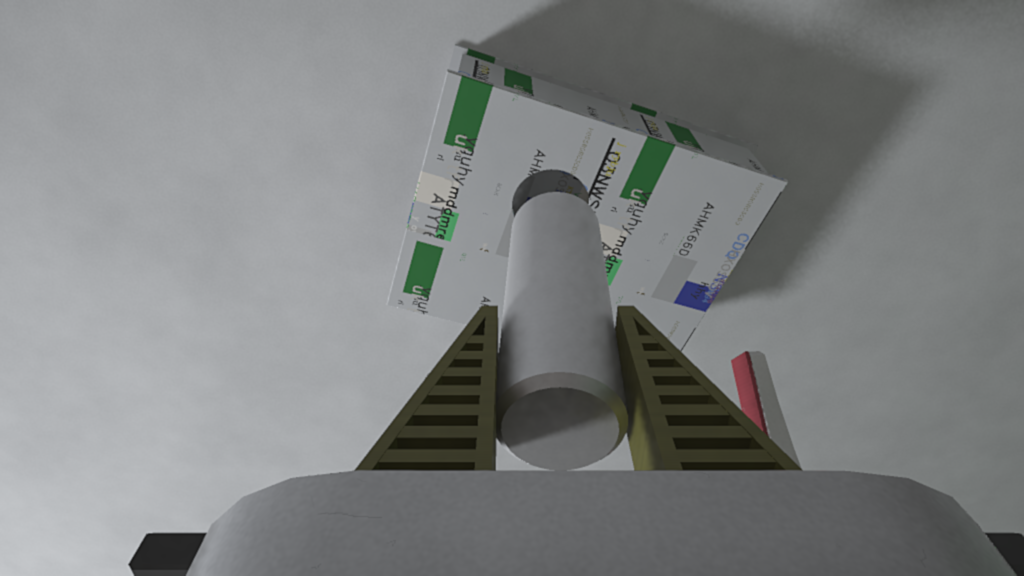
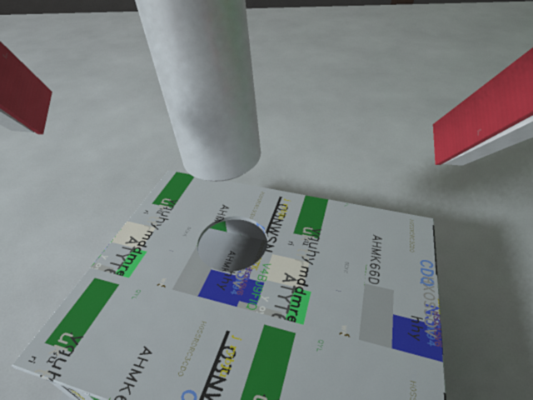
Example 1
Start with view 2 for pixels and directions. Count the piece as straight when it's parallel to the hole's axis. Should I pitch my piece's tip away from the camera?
Yes.
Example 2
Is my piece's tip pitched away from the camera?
No.
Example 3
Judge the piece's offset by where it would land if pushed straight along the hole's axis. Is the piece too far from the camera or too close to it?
Too far from the camera, by 9 mm.
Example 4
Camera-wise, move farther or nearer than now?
Nearer
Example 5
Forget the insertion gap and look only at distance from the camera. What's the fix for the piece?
Move it toward the camera.
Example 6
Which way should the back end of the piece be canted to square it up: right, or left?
It should be canted right.
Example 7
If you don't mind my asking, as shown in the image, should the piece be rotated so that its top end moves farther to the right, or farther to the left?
Its top end should move 2.6° farther to the right.
